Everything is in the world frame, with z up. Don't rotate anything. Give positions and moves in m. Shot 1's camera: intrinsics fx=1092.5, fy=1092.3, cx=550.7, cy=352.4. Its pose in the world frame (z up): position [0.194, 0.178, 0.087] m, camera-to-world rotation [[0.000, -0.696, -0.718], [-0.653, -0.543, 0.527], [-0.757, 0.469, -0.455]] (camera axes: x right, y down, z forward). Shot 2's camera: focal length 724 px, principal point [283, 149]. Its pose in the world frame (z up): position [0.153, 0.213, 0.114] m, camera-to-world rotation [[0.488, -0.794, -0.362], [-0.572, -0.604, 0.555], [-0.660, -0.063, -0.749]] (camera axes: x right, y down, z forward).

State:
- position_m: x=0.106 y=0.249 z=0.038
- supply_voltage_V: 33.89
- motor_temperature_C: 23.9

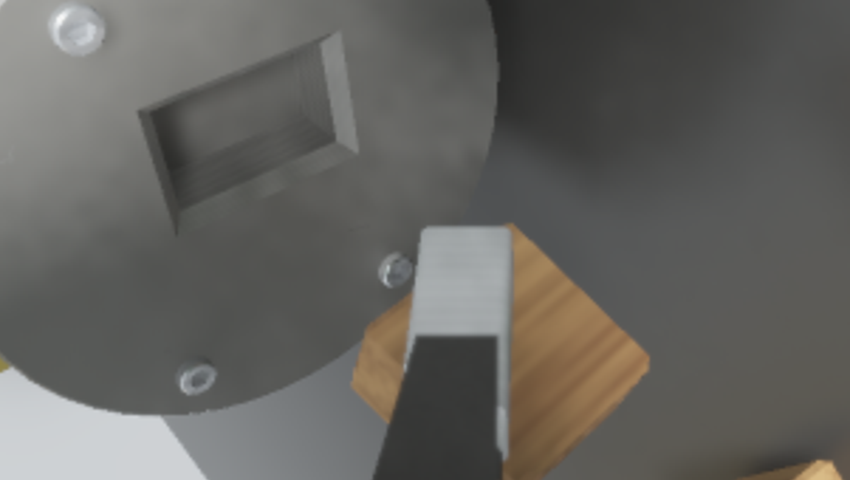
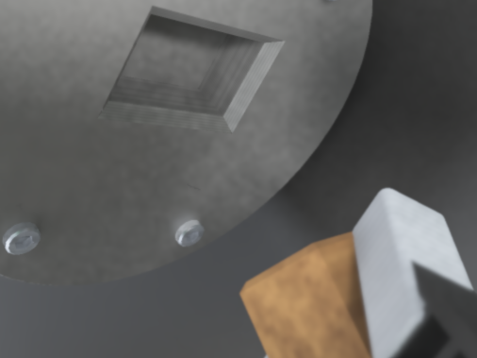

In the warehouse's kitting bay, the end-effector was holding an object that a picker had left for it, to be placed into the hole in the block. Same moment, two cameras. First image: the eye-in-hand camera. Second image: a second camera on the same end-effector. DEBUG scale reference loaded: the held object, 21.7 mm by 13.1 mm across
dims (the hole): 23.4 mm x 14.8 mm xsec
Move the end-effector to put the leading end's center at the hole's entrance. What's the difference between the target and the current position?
x=0.003 y=0.035 z=0.000
